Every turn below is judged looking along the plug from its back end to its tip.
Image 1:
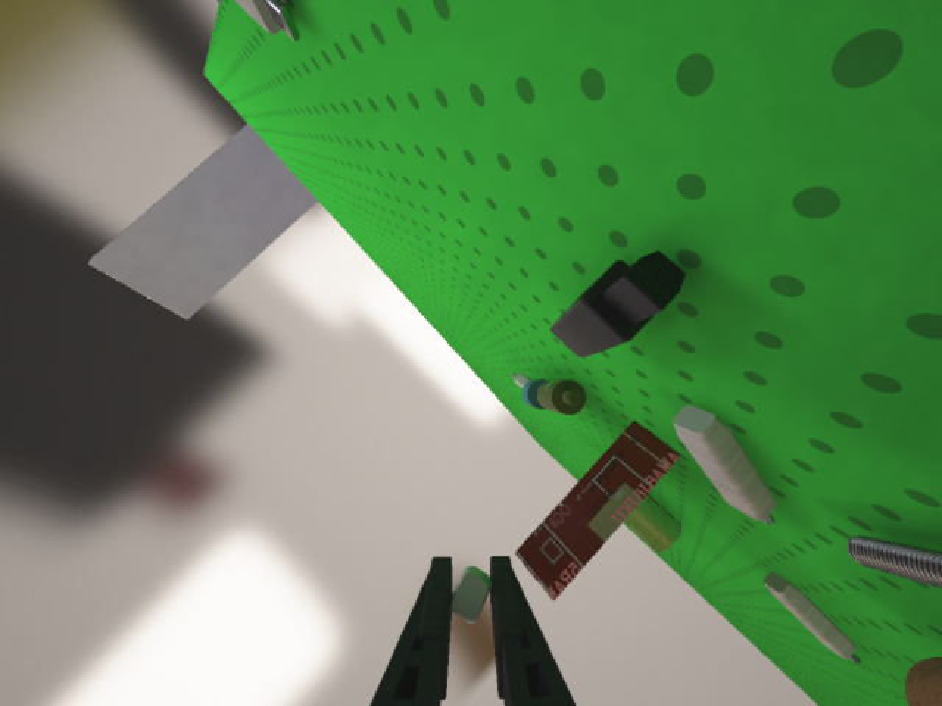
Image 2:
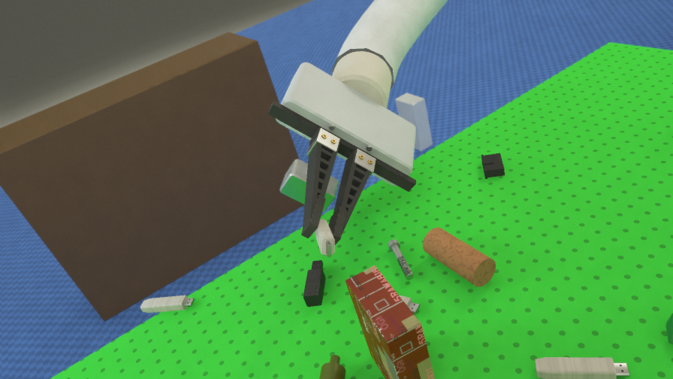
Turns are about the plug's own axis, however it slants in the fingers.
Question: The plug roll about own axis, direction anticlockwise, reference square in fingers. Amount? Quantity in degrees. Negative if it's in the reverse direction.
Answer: -28.9
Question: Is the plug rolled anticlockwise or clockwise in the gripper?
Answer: Clockwise
